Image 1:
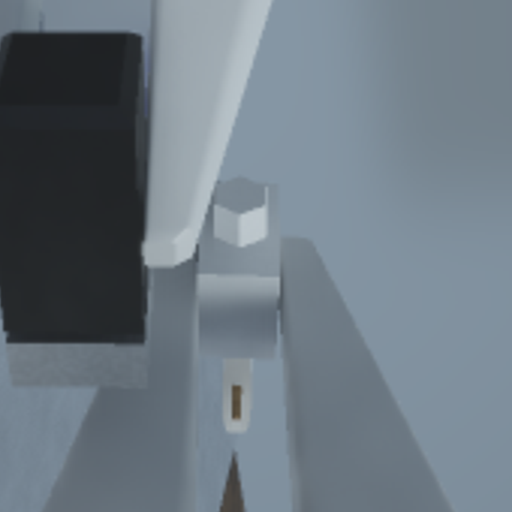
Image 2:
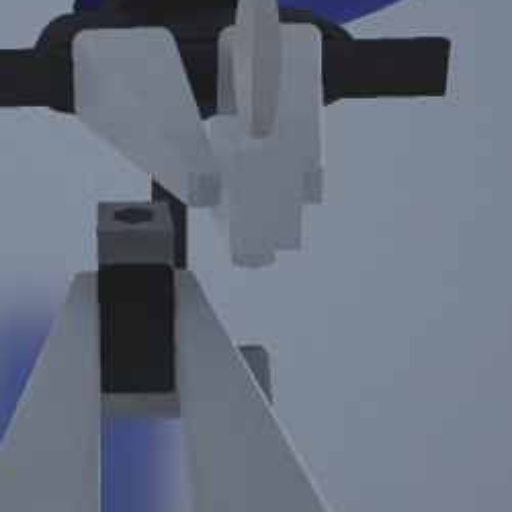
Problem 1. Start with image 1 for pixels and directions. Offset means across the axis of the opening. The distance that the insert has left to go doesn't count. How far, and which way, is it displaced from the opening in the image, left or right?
19.8 mm right

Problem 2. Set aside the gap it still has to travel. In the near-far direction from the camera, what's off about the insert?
It's too far from the camera.
